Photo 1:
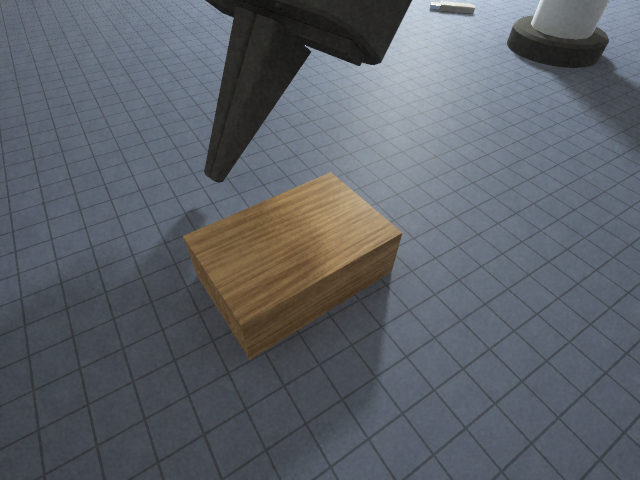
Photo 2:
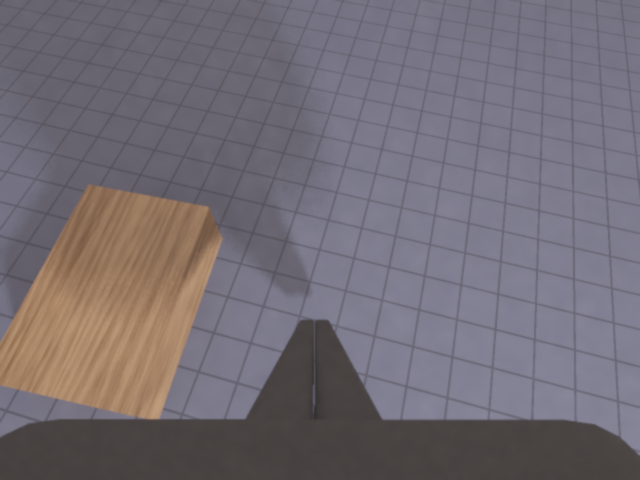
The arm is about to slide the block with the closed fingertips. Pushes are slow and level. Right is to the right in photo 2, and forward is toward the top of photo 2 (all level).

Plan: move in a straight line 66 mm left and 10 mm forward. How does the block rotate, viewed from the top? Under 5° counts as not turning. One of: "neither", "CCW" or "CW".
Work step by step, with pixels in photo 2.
The push goes from (314, 325) to (151, 300).
In photo 2, it goes mostly left.
The center of mass is at (121, 297). Projected to the push's height, it's at (125, 300).
The push's line passes through the center of mass.
Pushing left, through the center of mass, slides it with almost no turn.
Answer: neither
